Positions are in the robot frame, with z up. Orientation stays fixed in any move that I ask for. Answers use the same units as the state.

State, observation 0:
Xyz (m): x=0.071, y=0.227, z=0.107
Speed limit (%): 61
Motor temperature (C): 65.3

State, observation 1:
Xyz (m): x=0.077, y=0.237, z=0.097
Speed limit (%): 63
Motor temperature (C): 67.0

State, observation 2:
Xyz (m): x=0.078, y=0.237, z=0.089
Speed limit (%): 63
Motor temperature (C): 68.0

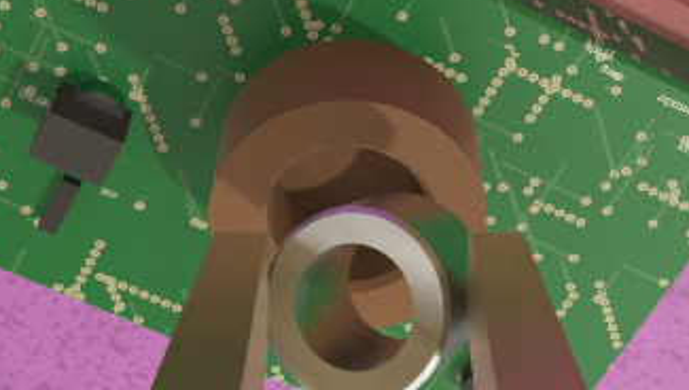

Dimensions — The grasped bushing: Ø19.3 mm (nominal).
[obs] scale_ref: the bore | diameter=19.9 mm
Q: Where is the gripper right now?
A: x=0.078, y=0.237, z=0.089
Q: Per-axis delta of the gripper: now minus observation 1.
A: x=0.001, y=0.000, z=-0.008
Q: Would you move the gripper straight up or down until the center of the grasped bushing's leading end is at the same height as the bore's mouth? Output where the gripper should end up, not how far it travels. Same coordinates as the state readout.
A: x=0.078, y=0.237, z=0.075
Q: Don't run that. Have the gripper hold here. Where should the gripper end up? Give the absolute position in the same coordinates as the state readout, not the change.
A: x=0.078, y=0.237, z=0.089
